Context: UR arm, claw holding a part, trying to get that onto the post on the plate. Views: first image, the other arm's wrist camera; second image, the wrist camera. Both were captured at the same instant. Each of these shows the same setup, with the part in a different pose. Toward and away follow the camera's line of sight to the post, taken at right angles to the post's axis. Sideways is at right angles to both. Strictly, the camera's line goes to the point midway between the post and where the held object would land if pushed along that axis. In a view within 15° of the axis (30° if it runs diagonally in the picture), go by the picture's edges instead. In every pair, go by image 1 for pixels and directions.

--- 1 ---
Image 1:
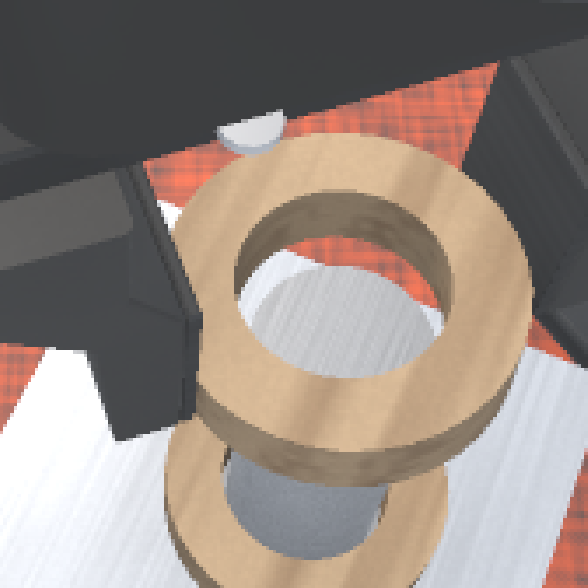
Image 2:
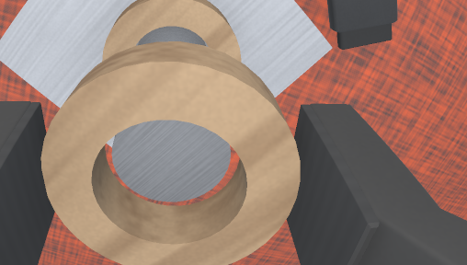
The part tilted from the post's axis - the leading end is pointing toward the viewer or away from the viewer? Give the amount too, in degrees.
1° toward
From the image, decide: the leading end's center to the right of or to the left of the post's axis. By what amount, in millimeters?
1.2 mm left
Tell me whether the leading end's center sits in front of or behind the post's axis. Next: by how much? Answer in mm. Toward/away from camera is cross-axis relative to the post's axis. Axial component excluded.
1.8 mm behind
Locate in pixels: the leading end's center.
(338, 323)
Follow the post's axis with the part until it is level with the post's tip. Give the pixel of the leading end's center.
(336, 330)

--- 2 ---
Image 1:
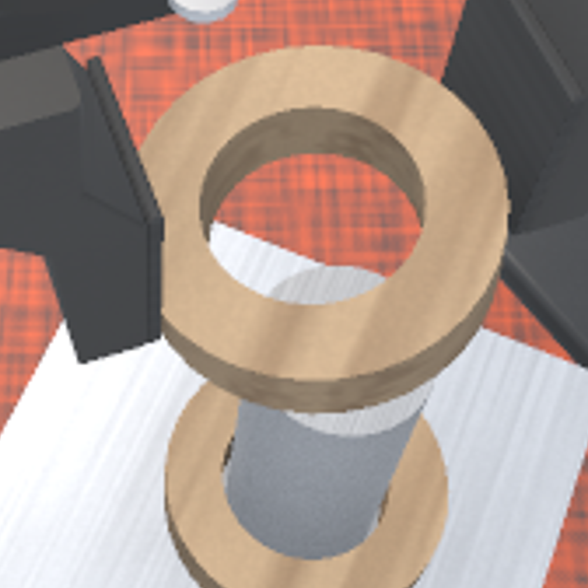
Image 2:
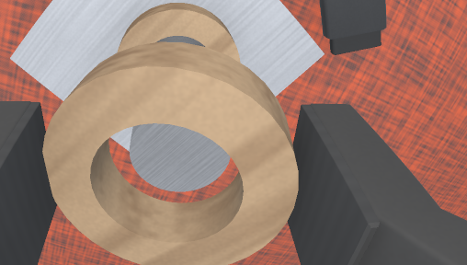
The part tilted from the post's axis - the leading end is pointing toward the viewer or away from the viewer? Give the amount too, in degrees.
5° away
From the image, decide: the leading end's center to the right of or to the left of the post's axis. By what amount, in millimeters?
5.7 mm left
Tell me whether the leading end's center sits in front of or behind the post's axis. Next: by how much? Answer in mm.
5.8 mm behind
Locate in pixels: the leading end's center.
(314, 244)
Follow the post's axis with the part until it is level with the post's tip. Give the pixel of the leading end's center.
(304, 290)

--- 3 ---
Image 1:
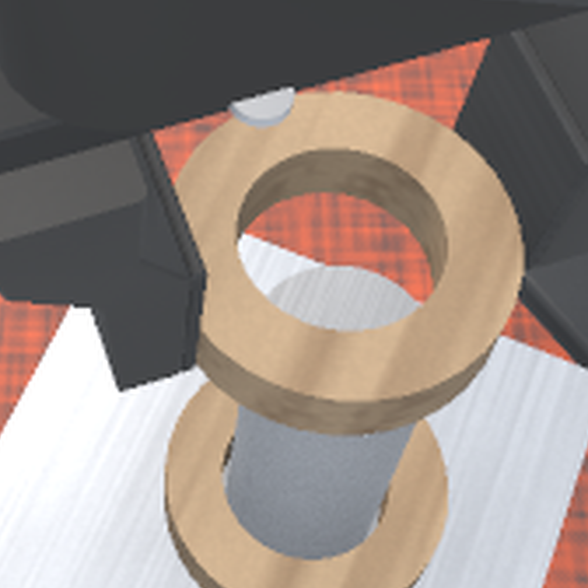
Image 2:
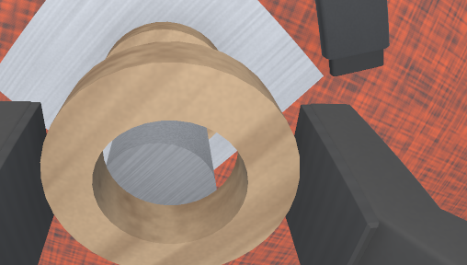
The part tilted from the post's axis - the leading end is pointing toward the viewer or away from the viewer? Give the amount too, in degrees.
0°
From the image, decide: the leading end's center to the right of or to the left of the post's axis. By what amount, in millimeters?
3.3 mm left
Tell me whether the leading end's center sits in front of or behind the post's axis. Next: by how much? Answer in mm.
8.1 mm behind
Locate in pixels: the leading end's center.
(330, 277)
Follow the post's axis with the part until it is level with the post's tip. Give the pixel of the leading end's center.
(330, 278)

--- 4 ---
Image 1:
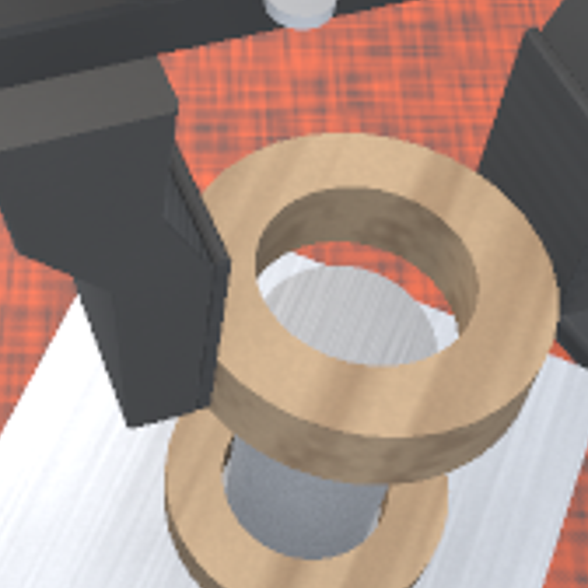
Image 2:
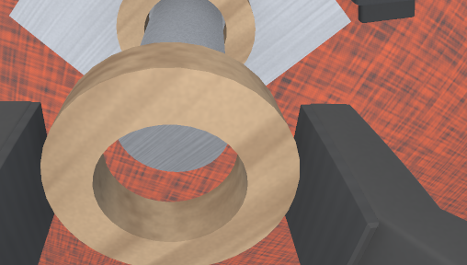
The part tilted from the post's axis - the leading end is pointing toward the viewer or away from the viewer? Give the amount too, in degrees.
9° toward
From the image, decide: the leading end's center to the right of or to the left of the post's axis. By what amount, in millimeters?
0.2 mm right
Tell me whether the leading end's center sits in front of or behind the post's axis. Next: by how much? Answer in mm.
0.1 mm behind
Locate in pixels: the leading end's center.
(351, 325)
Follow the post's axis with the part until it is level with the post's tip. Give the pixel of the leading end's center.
(344, 346)

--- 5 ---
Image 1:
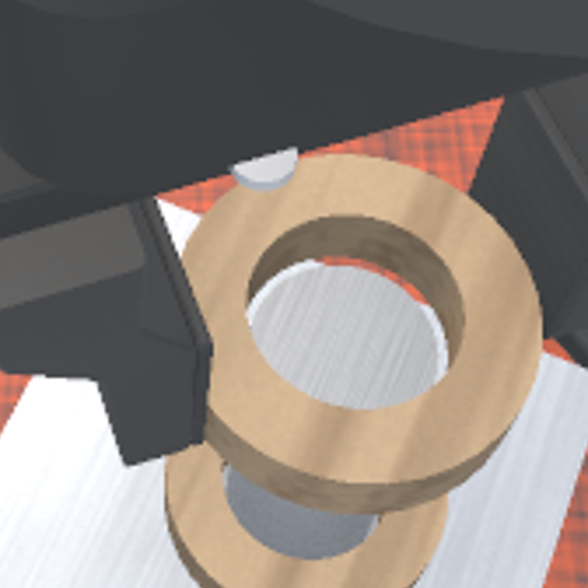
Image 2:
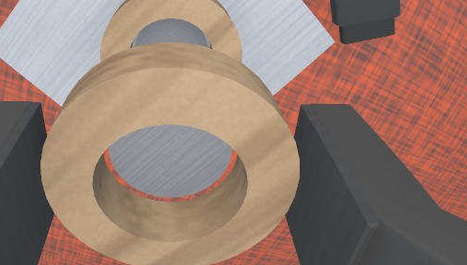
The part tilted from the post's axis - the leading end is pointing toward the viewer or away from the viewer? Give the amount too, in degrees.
0°
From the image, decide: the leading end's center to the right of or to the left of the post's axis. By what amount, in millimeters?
0.0 mm
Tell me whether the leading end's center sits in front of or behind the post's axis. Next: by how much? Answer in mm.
0.0 mm
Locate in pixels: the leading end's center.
(343, 347)
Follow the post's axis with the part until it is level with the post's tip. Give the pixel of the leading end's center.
(343, 347)
